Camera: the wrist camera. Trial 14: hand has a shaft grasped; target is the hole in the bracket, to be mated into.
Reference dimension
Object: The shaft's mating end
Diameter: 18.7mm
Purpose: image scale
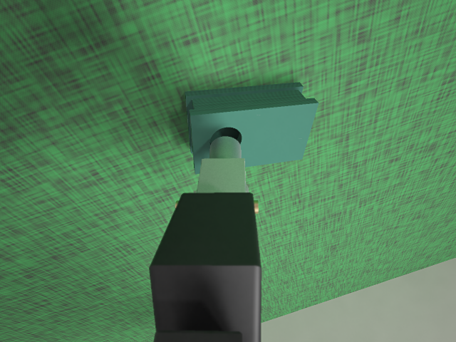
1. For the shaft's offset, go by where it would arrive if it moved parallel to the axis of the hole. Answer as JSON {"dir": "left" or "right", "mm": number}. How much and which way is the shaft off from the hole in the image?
{"dir": "left", "mm": 2}

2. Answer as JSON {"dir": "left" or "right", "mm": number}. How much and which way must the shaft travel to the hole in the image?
{"dir": "right", "mm": 2}

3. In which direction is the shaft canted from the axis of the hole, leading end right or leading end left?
Right
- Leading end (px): (225,148)
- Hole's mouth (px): (226,140)
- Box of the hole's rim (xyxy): [210, 127, 241, 153]
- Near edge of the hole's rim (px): (221,128)
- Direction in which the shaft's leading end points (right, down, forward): [0.01, -0.71, 0.71]
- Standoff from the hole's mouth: 7 mm
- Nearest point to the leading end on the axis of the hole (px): (228,148)
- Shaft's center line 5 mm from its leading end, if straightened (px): (227,153)
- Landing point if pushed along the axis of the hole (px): (222,141)
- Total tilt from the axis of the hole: 13°
